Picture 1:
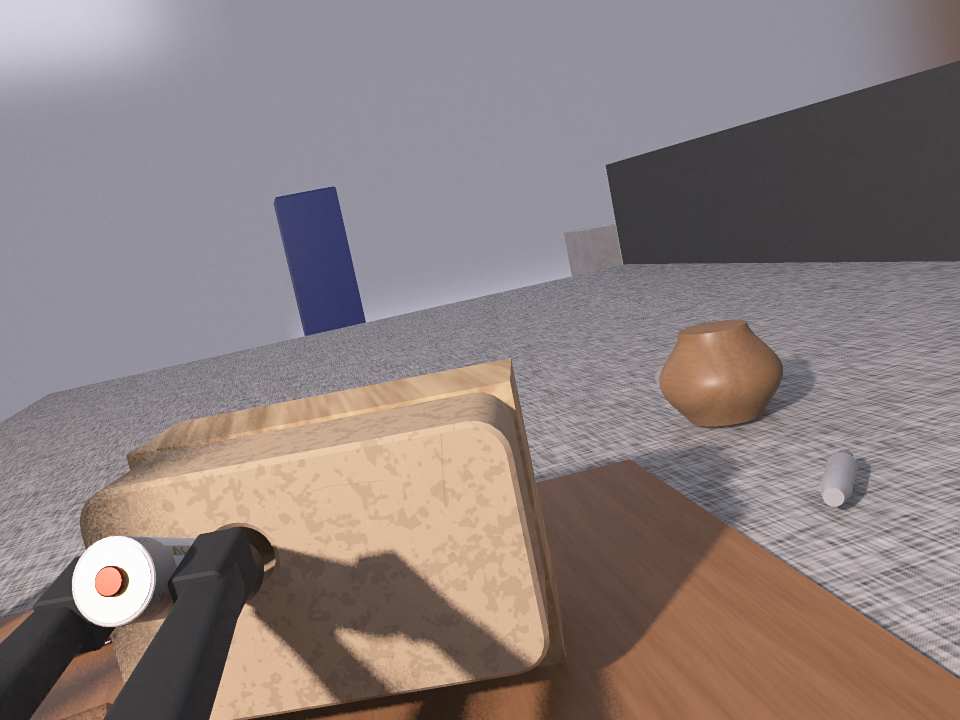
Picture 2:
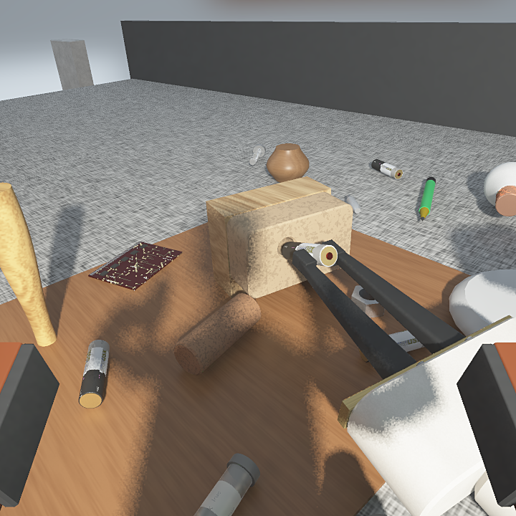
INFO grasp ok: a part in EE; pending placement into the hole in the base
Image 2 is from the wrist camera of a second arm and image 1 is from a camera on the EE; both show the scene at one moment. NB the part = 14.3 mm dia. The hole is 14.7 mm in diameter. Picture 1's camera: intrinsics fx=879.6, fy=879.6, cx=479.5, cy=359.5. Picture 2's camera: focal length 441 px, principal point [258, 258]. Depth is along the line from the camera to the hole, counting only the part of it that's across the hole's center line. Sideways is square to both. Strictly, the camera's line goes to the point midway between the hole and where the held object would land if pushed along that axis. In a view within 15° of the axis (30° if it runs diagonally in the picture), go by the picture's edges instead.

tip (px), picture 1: [232, 572]
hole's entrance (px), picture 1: [240, 560]
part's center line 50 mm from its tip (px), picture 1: [112, 581]
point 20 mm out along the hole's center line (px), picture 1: [209, 599]
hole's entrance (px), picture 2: [287, 247]
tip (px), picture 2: [290, 250]
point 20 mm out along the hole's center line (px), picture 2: [301, 258]
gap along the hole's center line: 5 mm
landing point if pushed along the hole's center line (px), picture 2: [286, 248]
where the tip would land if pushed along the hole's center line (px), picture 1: [240, 563]

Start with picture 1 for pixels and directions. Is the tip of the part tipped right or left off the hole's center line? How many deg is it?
right, 4.3°

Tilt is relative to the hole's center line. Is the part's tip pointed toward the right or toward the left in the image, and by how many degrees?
Toward the right, 4.3°

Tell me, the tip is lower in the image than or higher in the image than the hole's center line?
lower

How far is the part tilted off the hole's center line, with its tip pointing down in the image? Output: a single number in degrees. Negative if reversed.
21.3

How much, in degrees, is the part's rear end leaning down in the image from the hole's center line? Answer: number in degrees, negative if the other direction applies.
-21.3
